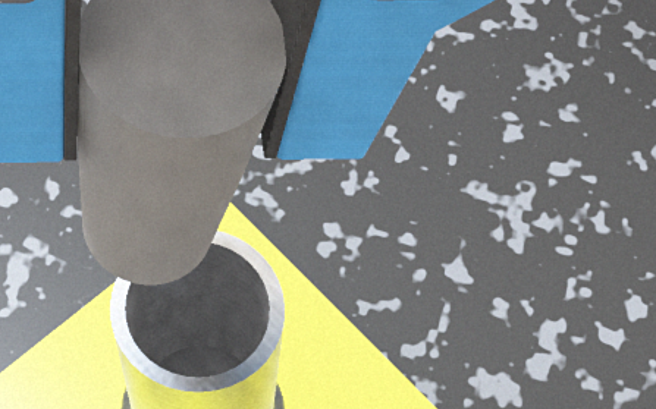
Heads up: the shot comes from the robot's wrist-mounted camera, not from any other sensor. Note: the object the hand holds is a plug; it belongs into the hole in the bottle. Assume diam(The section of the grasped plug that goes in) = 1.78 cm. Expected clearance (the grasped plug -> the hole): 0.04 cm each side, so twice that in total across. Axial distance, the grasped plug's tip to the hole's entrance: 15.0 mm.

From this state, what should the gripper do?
Tilt the plug's top 7.1° left and 2.7° away from the camera, pivoting on its tip. Move the plug 5 mm right and 6 mm towards the camera. Then slide it straight in.
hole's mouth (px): [196, 307]
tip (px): [147, 222]
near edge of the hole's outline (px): [203, 376]
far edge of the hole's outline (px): [190, 241]
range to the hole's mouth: 15.8 cm
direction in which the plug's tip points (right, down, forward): [-0.01, 0.44, 0.90]
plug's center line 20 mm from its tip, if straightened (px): [137, 144]
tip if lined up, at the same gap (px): [194, 262]
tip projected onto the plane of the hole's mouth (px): [154, 270]
